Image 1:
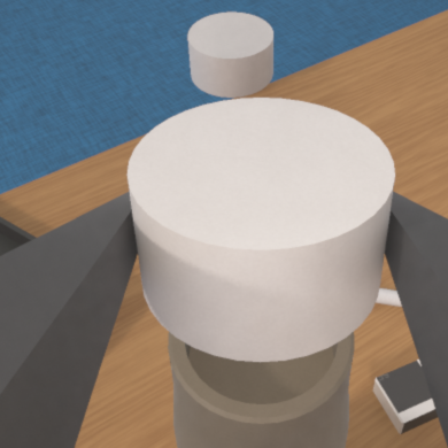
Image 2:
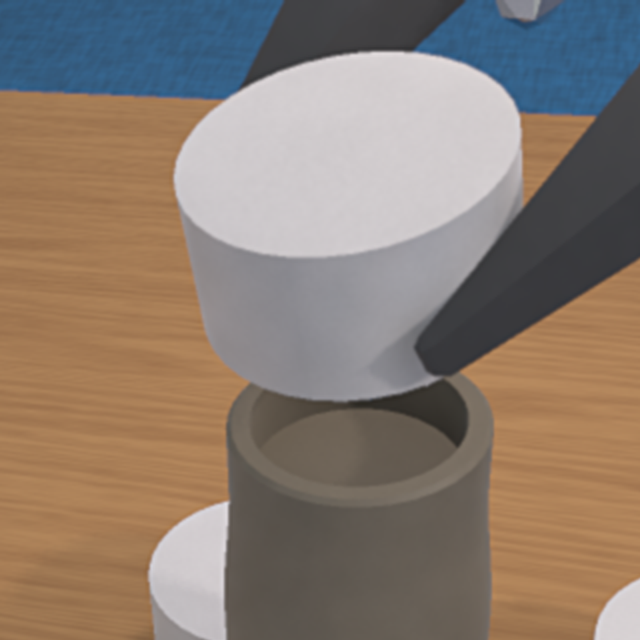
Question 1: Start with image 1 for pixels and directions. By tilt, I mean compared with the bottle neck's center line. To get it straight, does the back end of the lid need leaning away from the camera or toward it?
Toward the camera
